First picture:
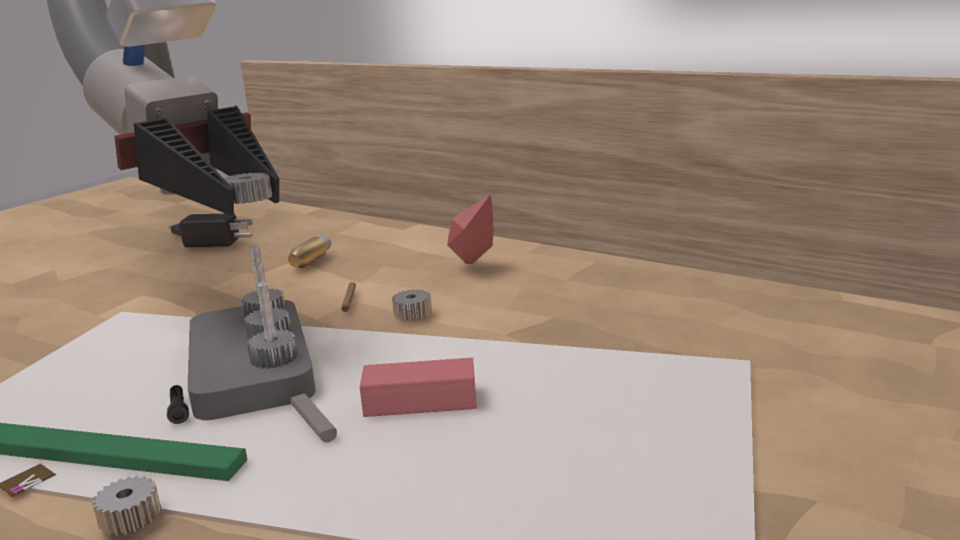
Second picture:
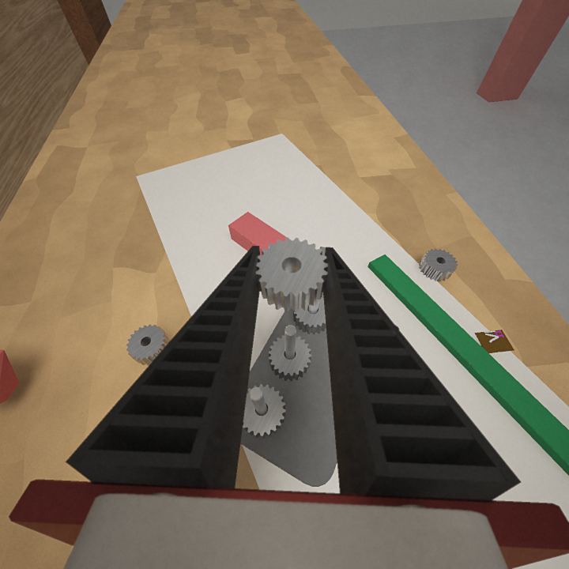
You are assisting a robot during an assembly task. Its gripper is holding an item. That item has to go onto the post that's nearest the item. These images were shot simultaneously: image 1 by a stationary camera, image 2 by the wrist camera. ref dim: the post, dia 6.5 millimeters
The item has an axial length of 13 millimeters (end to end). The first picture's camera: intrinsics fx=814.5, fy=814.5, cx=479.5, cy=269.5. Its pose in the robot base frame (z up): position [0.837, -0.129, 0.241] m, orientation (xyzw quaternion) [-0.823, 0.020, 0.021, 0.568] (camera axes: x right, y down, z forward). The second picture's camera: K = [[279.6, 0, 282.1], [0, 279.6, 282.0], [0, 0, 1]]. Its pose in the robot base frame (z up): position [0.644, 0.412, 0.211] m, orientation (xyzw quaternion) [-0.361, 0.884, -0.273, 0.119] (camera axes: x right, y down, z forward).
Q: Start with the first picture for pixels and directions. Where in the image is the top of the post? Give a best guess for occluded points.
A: (257, 263)

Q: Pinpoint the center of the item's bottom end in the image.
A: (248, 198)

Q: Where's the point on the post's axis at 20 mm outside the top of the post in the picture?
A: (253, 233)

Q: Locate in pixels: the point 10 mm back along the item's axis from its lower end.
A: (245, 182)

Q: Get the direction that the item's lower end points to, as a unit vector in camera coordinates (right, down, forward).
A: [0.06, 0.95, 0.32]

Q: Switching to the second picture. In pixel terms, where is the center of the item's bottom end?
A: (291, 282)

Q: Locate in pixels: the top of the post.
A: (290, 330)

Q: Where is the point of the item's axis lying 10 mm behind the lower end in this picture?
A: (291, 269)

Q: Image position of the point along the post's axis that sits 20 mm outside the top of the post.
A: (290, 312)

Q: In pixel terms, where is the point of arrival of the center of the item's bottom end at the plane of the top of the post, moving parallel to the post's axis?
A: (290, 327)

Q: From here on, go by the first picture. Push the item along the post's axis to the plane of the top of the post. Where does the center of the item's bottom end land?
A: (259, 264)

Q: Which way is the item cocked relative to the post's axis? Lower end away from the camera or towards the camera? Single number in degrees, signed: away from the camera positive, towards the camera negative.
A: -2

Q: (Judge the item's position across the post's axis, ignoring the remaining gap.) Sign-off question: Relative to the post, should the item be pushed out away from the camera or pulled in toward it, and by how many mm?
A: Out away from the camera, 1.7 mm

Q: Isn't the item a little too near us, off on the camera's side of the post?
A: Yes
